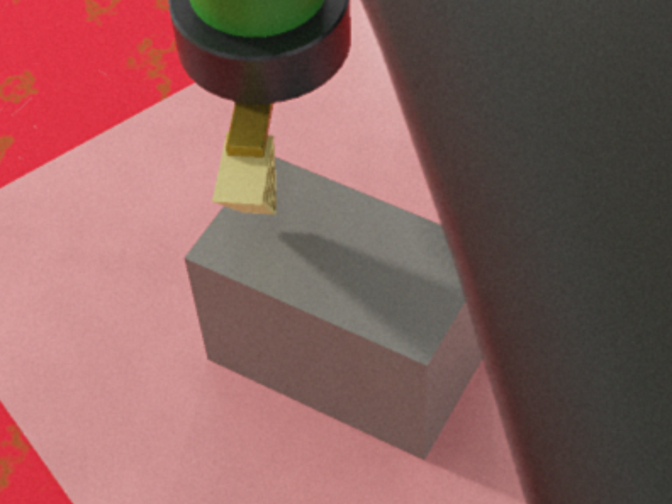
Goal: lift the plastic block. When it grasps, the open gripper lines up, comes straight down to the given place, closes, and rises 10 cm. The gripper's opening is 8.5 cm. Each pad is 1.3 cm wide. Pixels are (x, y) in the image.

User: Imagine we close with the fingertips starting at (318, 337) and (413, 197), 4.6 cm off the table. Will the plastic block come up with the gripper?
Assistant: No
